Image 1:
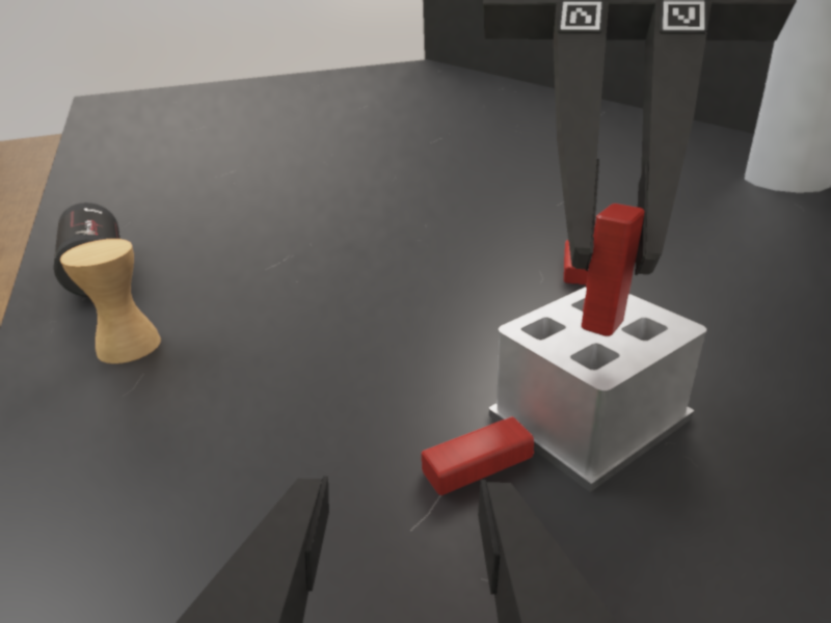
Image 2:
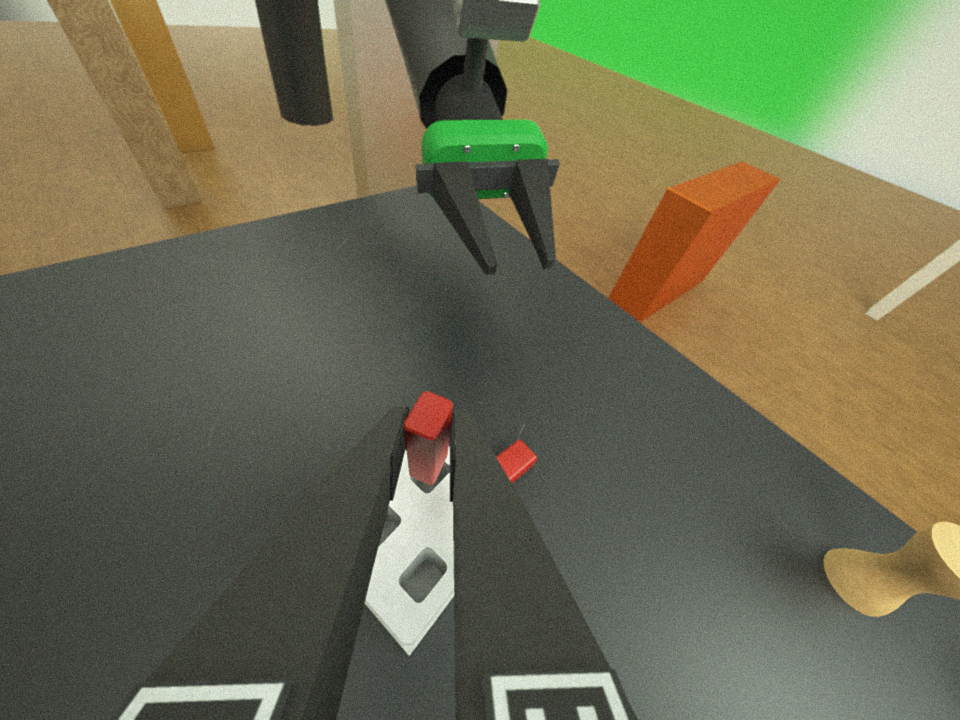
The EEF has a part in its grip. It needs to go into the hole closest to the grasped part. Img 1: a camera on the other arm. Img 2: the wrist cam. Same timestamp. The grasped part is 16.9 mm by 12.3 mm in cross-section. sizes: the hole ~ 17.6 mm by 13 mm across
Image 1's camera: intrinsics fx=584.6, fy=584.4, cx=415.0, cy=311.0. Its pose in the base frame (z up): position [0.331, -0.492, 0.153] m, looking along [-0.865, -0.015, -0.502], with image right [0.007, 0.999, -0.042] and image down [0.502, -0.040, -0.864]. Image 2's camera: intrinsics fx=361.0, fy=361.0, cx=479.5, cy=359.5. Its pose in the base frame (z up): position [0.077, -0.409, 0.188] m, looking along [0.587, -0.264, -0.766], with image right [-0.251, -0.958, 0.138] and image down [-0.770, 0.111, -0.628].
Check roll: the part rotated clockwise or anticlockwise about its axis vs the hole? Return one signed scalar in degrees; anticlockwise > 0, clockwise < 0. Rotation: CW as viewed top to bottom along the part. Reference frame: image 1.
18

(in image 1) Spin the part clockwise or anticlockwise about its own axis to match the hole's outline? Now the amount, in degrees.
18° clockwise

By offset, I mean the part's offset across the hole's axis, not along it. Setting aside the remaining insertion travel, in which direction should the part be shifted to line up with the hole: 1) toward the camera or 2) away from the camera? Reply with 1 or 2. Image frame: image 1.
1
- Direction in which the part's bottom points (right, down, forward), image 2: [-0.11, 0.61, 0.78]
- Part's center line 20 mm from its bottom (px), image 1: (610, 277)
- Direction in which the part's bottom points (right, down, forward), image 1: [0.01, 0.87, 0.49]
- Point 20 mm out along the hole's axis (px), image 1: (600, 312)
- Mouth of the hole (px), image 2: (430, 472)

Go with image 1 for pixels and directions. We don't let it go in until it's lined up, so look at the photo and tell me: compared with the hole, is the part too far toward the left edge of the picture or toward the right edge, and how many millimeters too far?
Toward the right edge, 1.1 mm

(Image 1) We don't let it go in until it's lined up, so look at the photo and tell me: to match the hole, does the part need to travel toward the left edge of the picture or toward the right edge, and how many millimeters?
Toward the left edge, 1.1 mm
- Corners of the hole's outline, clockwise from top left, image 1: (566, 357), (596, 341), (623, 355), (593, 372)

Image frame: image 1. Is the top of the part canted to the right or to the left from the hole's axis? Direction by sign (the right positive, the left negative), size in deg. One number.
1

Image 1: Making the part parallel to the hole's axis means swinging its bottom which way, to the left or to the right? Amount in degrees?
1° right
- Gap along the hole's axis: 13.5 mm
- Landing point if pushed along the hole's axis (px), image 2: (427, 475)
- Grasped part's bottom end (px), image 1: (602, 325)
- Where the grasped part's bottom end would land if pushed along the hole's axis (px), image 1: (598, 354)
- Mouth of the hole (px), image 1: (594, 356)

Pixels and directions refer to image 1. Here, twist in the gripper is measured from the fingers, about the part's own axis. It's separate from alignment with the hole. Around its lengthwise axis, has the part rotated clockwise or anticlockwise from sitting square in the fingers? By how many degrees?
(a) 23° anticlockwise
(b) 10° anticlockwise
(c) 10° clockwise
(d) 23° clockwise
d
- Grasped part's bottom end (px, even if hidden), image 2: (428, 463)
